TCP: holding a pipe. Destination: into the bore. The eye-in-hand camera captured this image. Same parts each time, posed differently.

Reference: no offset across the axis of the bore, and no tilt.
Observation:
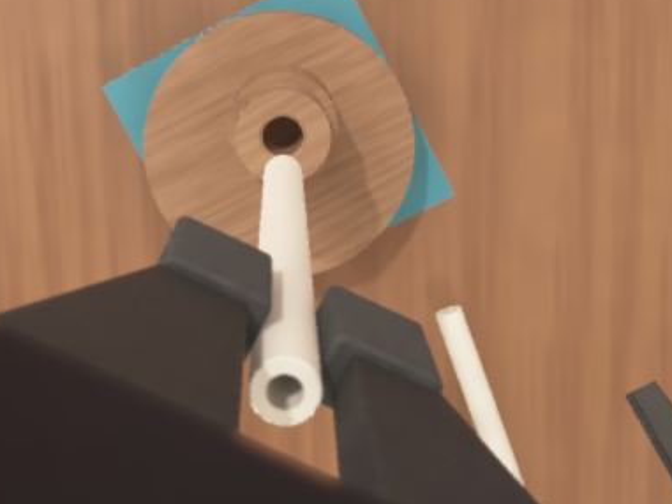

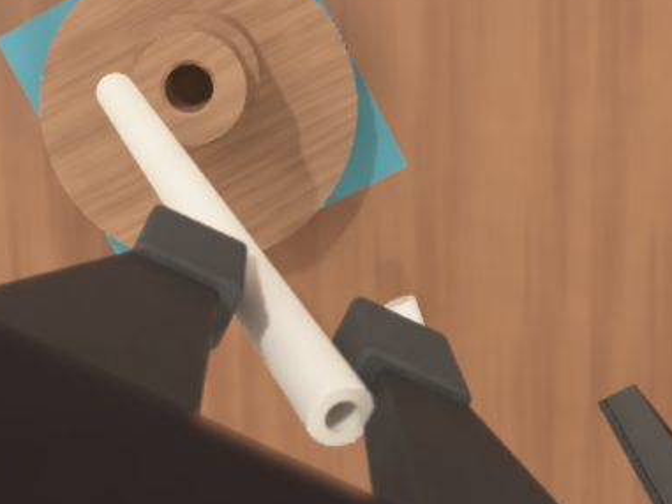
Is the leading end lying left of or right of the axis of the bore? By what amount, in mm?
11.5 mm left
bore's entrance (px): [188, 89]
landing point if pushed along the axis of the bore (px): [119, 88]

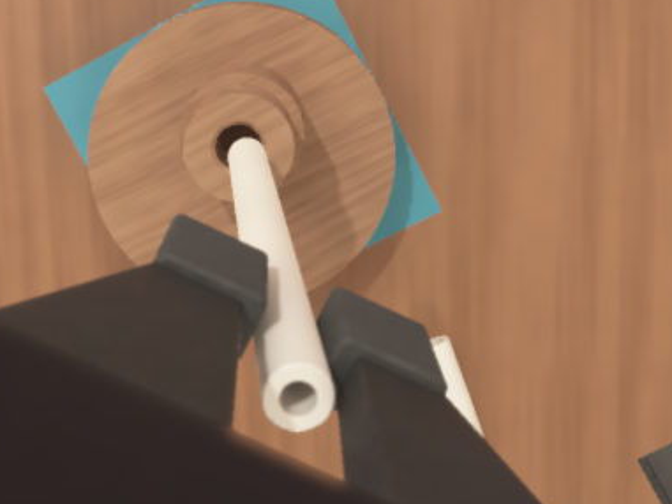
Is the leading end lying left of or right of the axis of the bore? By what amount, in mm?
1.6 mm right
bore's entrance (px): [238, 148]
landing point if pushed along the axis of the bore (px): [248, 150]
